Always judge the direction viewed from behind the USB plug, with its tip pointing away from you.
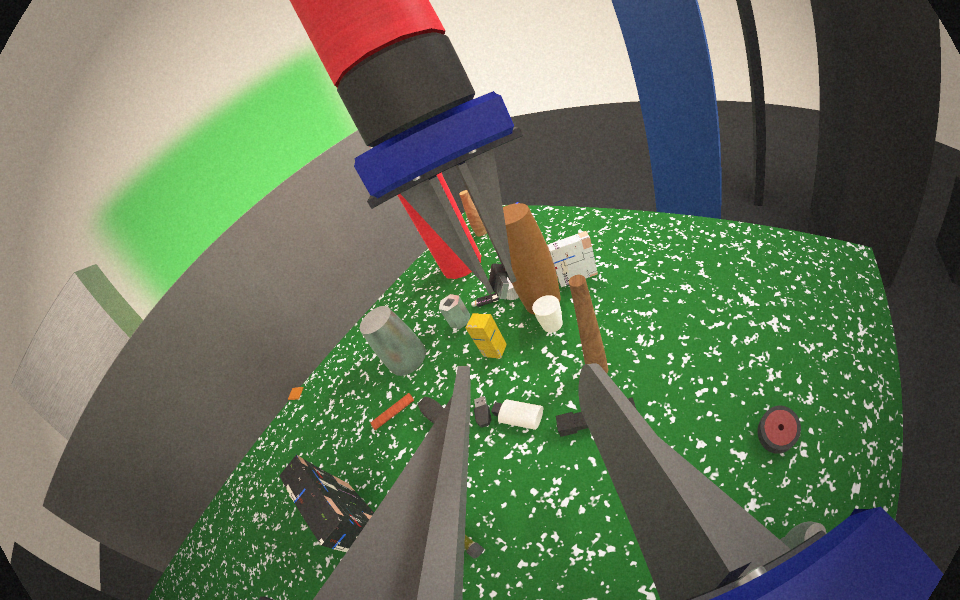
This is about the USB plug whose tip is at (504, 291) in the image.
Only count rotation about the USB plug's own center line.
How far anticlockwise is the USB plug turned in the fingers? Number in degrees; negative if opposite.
+32
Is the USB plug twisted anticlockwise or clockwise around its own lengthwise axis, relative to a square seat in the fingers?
anticlockwise
